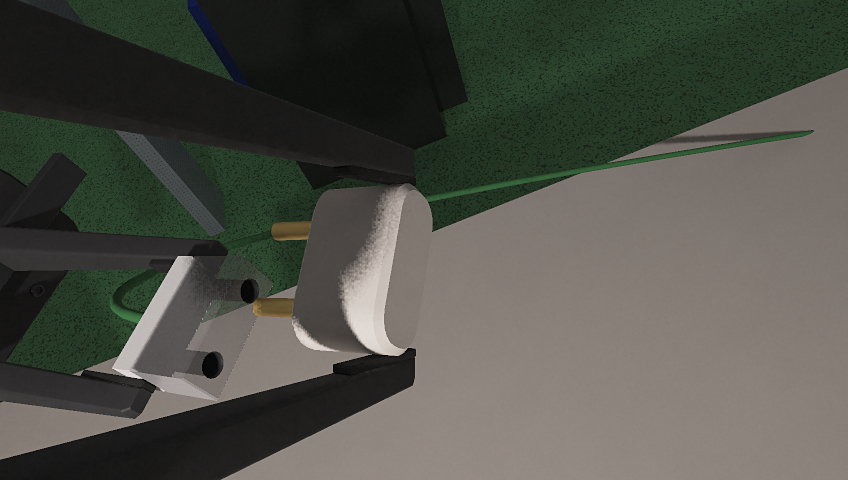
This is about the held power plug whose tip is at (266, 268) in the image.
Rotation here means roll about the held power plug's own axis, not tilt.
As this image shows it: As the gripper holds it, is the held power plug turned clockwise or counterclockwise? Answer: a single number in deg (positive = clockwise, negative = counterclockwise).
21
